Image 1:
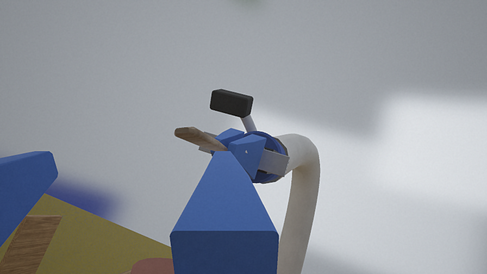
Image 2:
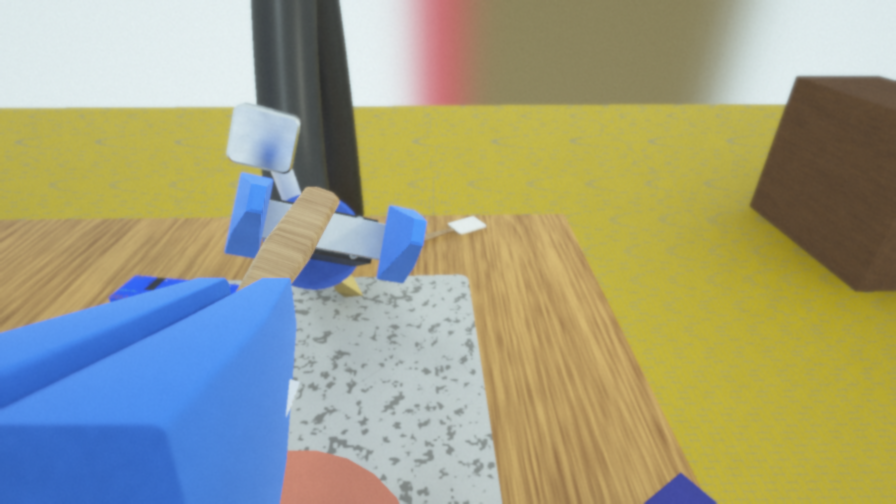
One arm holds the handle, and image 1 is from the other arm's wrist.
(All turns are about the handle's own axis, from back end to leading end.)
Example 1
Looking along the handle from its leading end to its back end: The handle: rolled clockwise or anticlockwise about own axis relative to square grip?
Anticlockwise
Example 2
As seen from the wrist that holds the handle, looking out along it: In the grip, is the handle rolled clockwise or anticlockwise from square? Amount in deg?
22° clockwise
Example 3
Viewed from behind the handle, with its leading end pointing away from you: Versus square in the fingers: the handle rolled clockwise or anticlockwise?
Clockwise
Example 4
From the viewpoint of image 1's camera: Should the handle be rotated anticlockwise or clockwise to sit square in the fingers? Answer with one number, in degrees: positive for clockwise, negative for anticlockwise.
22
